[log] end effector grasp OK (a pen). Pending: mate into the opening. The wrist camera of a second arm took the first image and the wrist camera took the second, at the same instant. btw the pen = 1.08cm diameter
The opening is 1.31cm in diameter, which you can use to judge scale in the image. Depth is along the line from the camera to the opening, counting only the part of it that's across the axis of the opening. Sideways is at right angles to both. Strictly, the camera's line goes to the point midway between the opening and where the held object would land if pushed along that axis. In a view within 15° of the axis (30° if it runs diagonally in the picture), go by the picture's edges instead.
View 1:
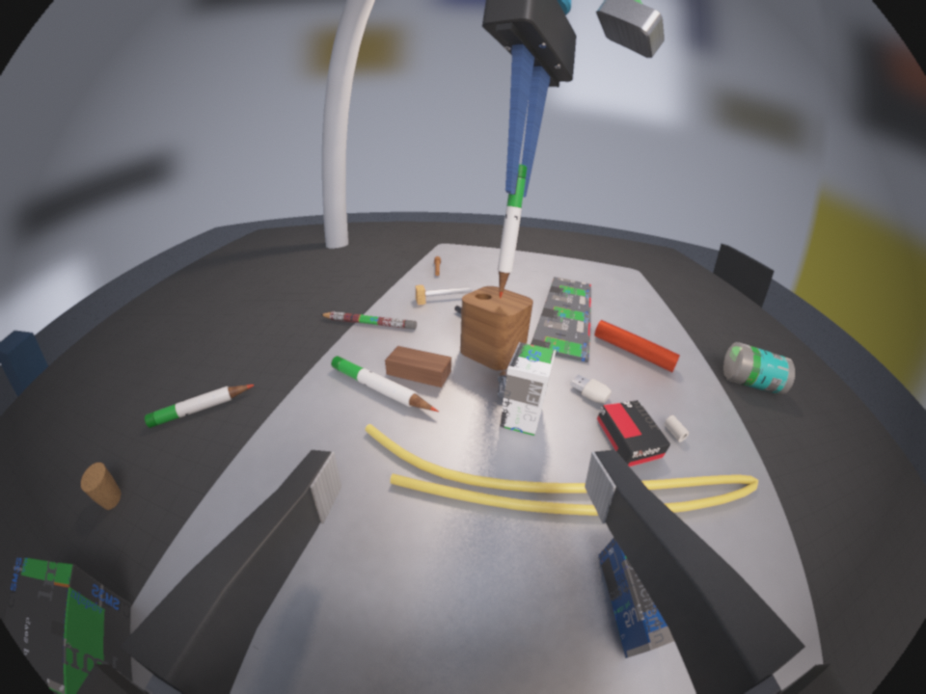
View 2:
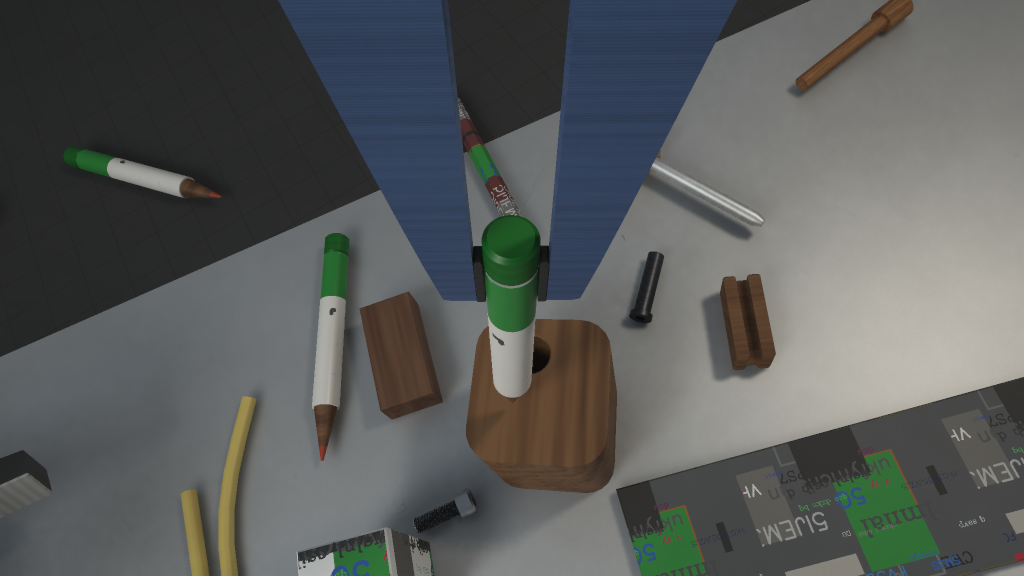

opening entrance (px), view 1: x=483, y=296
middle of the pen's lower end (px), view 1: x=500, y=298
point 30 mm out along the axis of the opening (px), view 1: x=486, y=260
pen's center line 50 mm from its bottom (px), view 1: x=510, y=232
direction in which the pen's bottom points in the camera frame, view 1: [-0.12, 0.91, 0.39]
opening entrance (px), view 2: x=530, y=354
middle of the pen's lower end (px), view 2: x=512, y=401
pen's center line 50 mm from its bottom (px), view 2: x=511, y=340
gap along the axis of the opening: 5.0 mm
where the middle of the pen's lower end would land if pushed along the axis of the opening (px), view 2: x=515, y=405
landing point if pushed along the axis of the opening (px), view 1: x=499, y=304
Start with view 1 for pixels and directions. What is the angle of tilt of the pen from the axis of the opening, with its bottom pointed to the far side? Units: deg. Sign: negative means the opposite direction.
-9
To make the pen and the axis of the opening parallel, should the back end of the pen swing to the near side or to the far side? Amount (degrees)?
near side, 9 degrees
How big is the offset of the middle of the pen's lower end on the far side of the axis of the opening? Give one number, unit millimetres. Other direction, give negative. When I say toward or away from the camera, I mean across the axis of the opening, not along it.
-12.2
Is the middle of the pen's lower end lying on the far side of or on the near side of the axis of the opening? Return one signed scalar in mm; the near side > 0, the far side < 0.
12.2
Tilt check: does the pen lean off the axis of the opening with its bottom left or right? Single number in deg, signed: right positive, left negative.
-4
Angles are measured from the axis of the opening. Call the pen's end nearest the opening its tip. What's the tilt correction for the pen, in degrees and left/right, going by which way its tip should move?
4° right
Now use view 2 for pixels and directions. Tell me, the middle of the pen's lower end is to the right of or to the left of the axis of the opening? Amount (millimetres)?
left, 12.0 mm
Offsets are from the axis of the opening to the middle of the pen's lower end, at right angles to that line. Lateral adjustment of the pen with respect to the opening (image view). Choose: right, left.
Right
